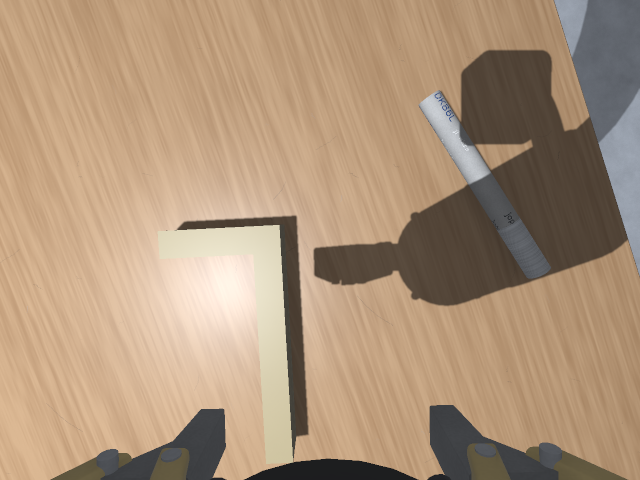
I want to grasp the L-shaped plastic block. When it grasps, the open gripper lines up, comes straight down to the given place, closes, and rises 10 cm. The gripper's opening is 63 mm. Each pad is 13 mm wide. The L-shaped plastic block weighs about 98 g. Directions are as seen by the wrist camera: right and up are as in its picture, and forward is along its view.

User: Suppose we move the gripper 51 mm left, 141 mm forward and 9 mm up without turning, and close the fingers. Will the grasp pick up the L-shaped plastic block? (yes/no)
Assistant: yes
